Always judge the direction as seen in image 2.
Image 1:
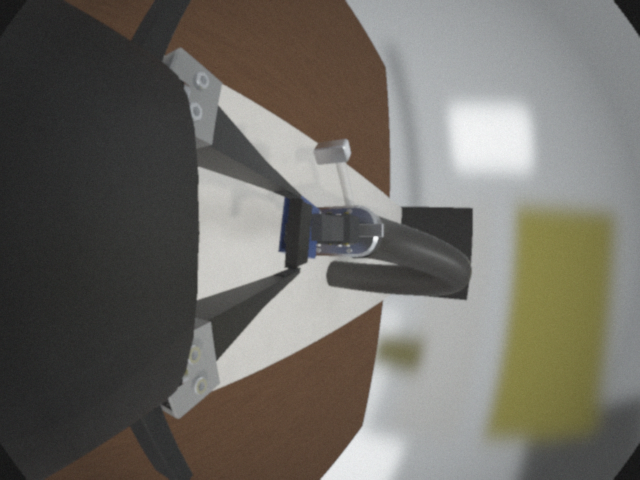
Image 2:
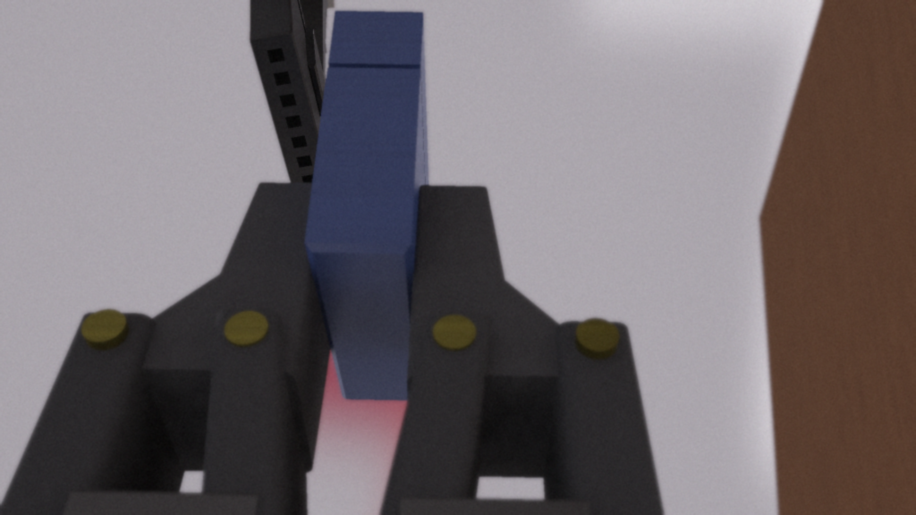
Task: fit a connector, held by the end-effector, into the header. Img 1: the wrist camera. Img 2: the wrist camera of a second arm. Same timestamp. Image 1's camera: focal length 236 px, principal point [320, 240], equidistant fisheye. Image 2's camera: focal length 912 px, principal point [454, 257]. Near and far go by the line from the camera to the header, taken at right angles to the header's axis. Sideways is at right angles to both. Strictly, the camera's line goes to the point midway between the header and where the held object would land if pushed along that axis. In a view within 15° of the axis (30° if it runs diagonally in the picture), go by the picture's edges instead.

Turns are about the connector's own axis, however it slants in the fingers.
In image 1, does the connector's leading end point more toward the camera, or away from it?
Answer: away
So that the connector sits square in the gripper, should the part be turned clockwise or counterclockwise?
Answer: clockwise
